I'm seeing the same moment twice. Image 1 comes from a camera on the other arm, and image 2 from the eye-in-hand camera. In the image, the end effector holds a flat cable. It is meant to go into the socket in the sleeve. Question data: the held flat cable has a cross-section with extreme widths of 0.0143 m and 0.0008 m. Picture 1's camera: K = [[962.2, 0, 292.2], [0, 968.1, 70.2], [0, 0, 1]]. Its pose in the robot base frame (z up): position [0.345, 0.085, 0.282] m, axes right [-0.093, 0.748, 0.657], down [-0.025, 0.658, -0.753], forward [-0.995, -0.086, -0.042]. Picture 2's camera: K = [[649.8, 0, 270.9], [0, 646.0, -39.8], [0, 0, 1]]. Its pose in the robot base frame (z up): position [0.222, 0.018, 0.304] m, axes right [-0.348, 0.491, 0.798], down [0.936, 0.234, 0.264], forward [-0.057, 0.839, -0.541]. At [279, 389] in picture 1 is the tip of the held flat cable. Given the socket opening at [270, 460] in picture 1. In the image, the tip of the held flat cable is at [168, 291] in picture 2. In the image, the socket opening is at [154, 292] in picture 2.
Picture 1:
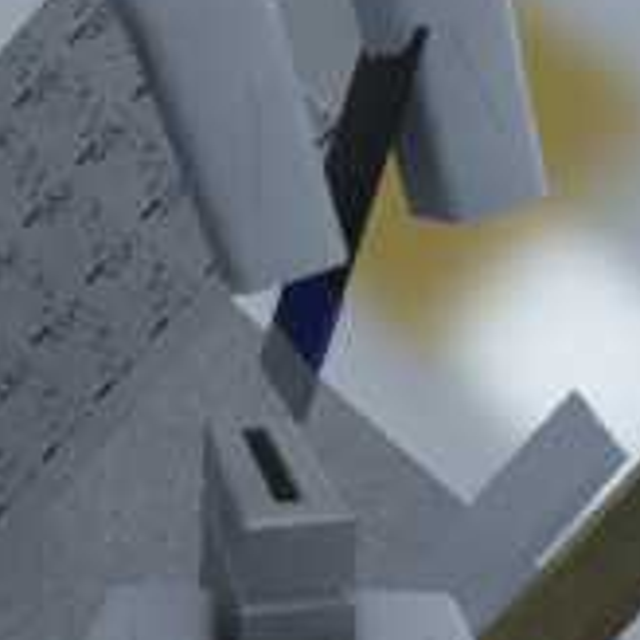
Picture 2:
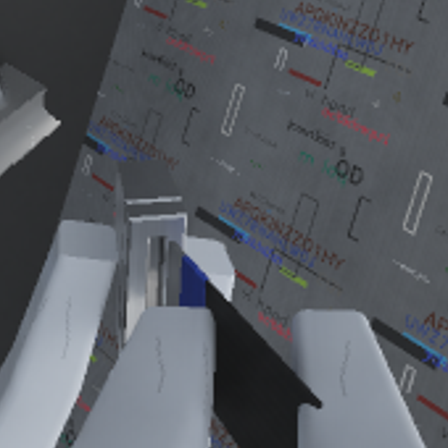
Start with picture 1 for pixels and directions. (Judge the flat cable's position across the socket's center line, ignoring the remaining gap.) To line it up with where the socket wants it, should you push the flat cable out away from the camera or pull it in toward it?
Pull in

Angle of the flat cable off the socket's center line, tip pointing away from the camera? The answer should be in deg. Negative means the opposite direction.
-1
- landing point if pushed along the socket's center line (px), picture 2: [163, 273]
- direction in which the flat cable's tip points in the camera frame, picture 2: [-0.55, -0.11, 0.82]
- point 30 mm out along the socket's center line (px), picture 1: [278, 89]
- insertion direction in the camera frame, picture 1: [-0.02, 1.00, -0.02]
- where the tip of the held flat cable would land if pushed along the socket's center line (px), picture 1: [278, 447]
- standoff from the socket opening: 5 mm

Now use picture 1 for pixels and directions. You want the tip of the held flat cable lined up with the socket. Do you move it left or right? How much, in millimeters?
left, 1 mm

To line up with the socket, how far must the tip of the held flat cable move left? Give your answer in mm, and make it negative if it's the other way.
1
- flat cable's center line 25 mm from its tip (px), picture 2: [273, 422]
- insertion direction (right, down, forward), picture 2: [-0.29, -0.05, 0.95]

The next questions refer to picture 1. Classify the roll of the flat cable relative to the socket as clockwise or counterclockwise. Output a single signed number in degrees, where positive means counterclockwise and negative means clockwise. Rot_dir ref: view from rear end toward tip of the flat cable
1

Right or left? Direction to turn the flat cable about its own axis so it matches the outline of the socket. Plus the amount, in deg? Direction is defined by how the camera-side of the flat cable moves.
left, 1°
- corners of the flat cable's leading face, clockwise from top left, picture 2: [168, 241], [174, 240], [169, 340], [163, 342]
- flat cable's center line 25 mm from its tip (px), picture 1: [371, 106]

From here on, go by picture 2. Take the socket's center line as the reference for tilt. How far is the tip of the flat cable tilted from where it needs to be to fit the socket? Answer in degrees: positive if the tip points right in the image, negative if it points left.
-15°

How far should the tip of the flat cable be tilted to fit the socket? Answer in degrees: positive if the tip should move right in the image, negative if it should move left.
+15°

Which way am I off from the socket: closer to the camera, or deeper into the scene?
Closer to the camera.
